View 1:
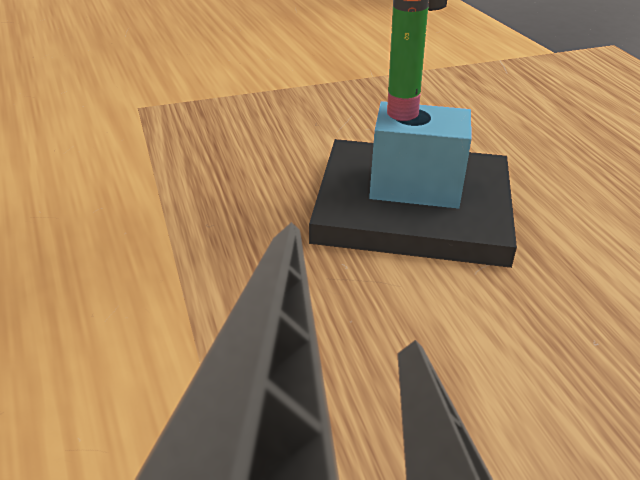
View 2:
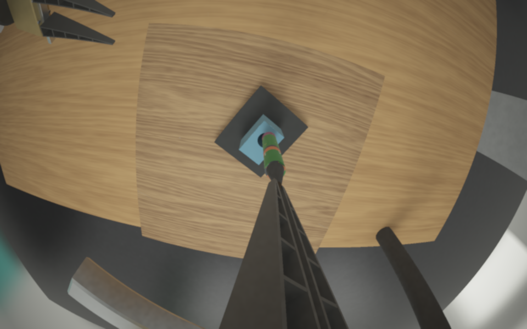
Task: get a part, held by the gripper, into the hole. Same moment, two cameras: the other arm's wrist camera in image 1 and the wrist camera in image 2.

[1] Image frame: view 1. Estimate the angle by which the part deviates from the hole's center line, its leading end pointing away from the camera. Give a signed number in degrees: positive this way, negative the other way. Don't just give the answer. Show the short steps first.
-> Leading end at (402, 114)
50 mm back along its center line: (409, 19)
If it were straight, that would be at (412, 18)
The difference has a component of 0.8 px nearer to the camera
At about 0.75 px/mm, that's 0.8 / 0.75 = 1.1 mm
Its rear end leans asin(1.1 / 50) = 1° that way, so its leading end points further from the camera
Final answer: 1
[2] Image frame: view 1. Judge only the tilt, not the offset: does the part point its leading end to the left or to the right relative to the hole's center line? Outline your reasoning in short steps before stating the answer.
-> Leading end at (402, 114)
50 mm back along its center line: (409, 19)
If it were straight, that would be at (412, 18)
The difference has a component of 2.8 px to the left
At about 2.14 px/mm, that's 2.8 / 2.14 = 1.3 mm
Its rear end leans asin(1.3 / 50) = 1° that way, so its leading end points to the right
Final answer: Right
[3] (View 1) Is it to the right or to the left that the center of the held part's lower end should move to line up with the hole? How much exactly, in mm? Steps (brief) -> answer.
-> Leading end at (402, 114), hole at (412, 116)
Gap along the axis ≈ 0.4 mm
Pushed straight in, it lands at (402, 114)
Its miss has a component of 9.9 px to the left
Scale that way ≈ 1.95 px/mm
Offset = 9.9 / 1.95 = 5.1 mm
Final answer: Right, 5.1 mm
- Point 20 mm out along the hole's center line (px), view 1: (416, 80)
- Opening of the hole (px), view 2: (265, 140)
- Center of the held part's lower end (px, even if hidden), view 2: (268, 138)
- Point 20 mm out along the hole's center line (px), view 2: (266, 145)
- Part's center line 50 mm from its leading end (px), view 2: (271, 150)
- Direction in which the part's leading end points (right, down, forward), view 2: [-0.03, -0.37, 0.93]
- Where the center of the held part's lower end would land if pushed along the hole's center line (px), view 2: (268, 138)
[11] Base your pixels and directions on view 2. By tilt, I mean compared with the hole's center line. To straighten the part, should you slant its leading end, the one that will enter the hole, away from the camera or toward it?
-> toward
